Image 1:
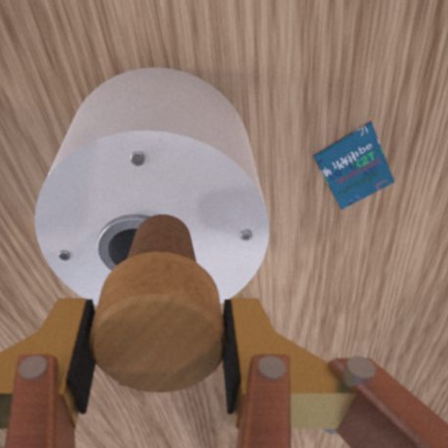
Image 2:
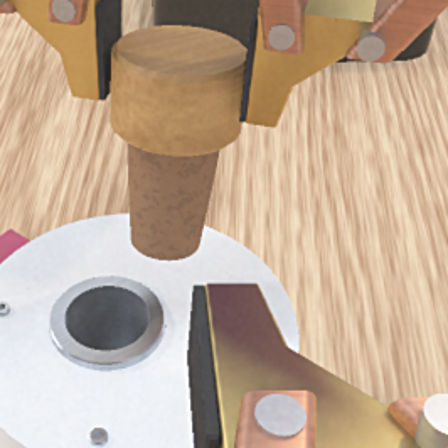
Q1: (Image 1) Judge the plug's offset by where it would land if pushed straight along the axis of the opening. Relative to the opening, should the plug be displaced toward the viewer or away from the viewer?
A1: Away from the viewer
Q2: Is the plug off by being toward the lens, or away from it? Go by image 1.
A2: Toward the lens, 17.0 mm.
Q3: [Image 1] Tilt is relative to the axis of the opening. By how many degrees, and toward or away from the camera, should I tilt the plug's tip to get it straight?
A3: 9 degrees, toward the camera.
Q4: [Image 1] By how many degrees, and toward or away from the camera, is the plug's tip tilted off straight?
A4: 9 degrees, away from the camera.
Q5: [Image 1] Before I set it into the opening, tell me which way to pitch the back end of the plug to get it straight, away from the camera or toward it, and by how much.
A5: Away from the camera by 9°
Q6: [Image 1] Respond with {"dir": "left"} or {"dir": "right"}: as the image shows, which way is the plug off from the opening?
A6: {"dir": "right"}
